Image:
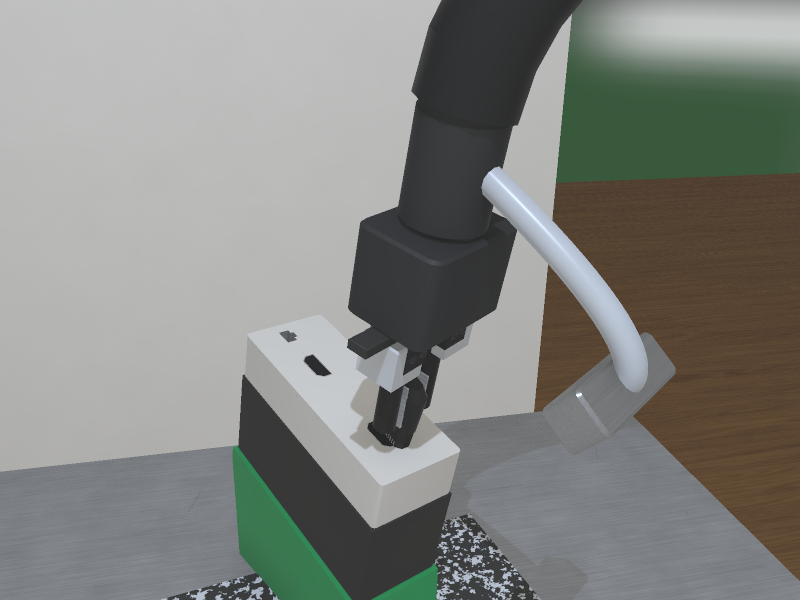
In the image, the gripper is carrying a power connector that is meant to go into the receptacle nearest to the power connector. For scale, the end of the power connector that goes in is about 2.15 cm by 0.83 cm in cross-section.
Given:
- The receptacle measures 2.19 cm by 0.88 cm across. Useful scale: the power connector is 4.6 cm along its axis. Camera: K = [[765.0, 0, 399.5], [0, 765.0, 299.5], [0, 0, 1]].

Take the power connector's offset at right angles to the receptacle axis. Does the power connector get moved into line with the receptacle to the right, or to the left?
left
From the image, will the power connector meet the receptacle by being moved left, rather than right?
Yes
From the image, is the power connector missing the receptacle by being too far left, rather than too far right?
No
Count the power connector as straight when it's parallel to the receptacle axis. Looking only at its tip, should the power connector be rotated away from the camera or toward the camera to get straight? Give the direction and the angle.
Toward the camera, 6°
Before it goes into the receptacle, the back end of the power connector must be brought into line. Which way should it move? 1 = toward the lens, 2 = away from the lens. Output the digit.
2
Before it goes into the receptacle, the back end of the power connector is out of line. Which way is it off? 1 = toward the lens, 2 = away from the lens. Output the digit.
1
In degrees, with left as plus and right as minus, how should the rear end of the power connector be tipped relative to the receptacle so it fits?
+5°
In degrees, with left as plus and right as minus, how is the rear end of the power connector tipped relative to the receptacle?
-5°
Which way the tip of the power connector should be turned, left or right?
It should be turned to the right.
